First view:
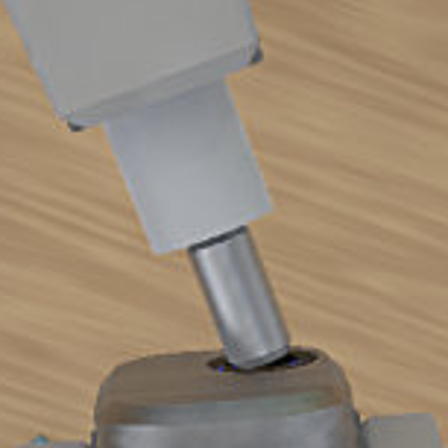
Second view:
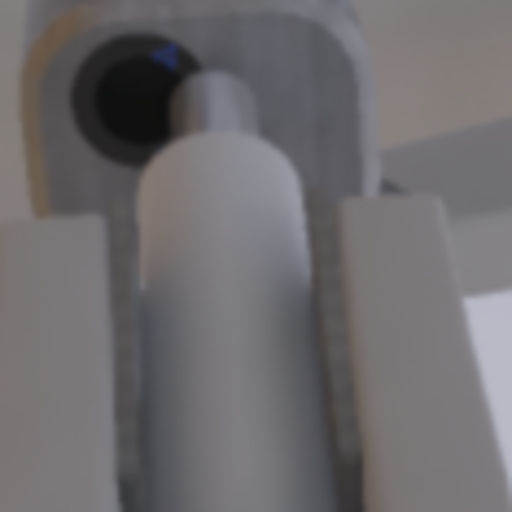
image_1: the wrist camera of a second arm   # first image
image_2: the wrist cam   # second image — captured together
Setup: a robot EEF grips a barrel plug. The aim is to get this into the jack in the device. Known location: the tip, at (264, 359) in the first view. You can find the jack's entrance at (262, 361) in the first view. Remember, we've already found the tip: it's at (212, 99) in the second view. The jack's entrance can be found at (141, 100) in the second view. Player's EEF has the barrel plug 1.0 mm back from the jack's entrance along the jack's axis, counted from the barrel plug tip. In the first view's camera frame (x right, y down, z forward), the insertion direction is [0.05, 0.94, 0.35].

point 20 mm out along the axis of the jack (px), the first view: (241, 113)
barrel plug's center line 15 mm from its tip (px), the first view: (194, 181)
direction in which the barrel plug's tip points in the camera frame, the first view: [0.34, 0.88, 0.34]
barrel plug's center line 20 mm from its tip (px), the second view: (226, 286)
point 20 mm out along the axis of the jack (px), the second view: (147, 202)
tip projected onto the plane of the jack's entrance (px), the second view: (211, 95)
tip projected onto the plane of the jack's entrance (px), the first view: (265, 371)

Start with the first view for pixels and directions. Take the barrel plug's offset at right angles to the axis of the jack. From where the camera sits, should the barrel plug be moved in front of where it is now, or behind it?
behind

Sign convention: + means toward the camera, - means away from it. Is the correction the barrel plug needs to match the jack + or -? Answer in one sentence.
The correction is -.
